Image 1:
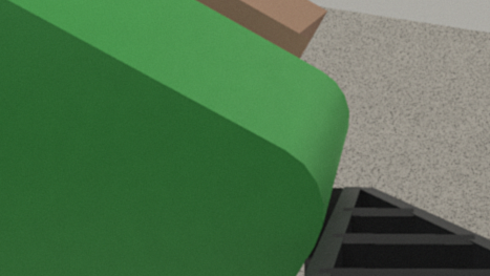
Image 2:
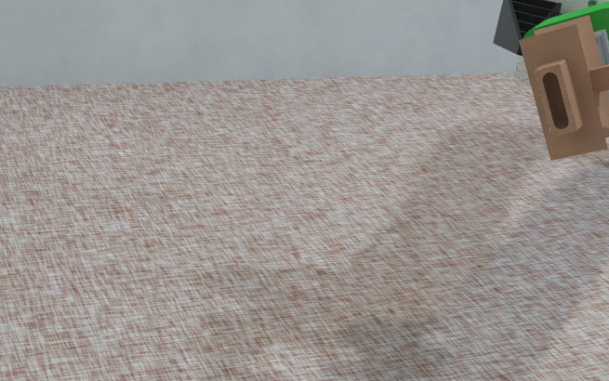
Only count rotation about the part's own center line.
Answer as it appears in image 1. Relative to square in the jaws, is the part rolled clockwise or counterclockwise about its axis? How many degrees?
29 degrees clockwise

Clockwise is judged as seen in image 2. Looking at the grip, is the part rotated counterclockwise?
yes

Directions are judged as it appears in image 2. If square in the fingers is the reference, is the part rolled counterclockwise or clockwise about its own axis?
counterclockwise

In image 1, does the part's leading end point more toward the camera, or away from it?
away
